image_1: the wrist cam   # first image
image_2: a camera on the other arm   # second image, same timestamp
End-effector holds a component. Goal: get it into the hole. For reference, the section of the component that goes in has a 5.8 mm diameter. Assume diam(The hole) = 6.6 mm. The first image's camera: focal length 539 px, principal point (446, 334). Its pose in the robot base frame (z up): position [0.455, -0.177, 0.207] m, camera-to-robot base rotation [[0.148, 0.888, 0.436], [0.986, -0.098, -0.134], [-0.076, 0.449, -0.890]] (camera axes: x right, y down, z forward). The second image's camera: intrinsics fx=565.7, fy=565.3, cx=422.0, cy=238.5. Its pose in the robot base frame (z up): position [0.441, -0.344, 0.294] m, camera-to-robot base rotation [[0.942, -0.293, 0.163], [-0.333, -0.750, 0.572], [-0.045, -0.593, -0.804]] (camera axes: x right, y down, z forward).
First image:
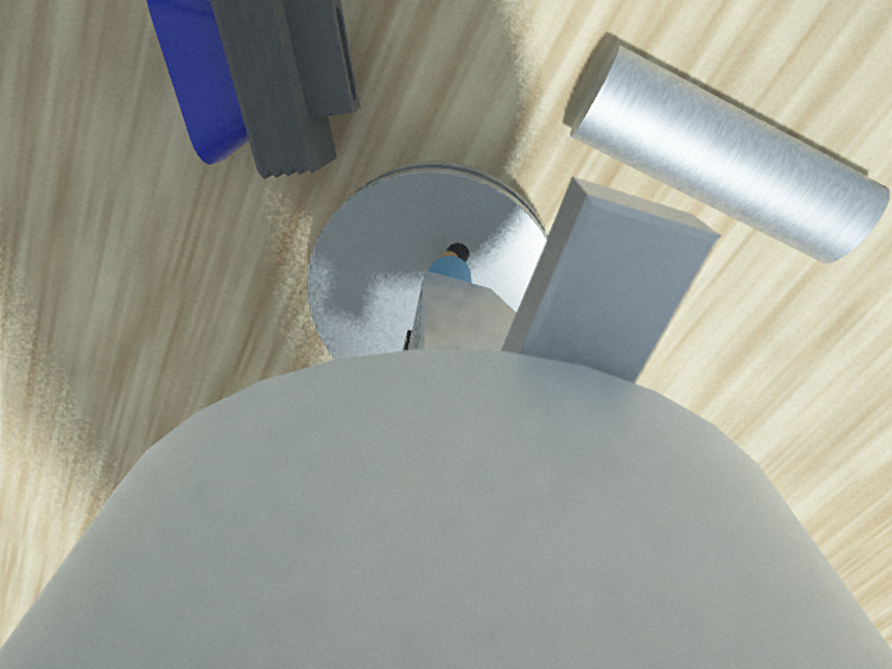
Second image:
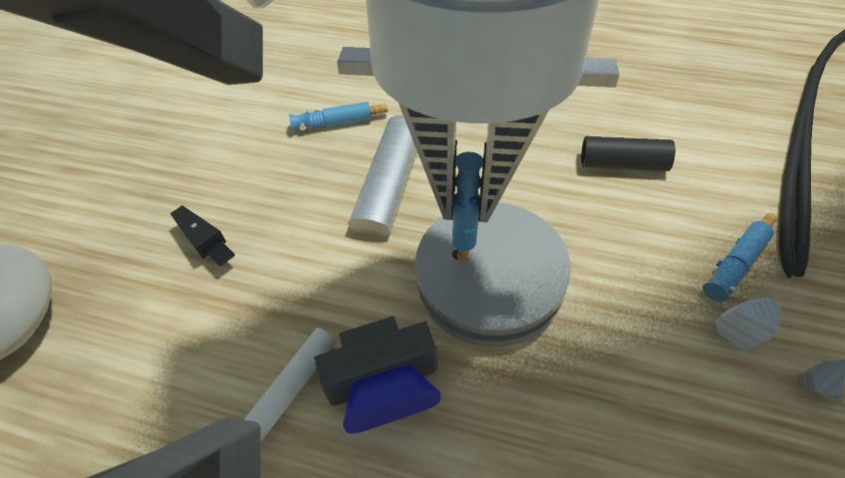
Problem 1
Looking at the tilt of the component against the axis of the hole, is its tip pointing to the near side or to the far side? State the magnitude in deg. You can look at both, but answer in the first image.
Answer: near side, 2°
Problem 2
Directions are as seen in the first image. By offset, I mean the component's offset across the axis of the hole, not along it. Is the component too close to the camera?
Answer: No.
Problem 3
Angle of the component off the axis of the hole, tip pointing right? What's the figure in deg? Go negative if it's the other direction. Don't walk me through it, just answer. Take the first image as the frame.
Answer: -5
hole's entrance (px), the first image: (457, 254)
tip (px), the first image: (448, 260)
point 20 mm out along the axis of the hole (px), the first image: (453, 278)
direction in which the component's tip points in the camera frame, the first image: [0.00, -0.49, 0.87]
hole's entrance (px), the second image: (458, 254)
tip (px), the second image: (463, 257)
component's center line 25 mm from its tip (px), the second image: (465, 223)
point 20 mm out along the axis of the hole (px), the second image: (458, 230)
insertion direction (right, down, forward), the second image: [0.05, 0.59, 0.80]
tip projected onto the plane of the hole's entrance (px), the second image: (463, 257)
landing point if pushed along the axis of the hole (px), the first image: (449, 260)
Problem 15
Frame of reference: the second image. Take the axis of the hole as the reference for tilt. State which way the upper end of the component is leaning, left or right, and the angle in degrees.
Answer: Right, 2 degrees
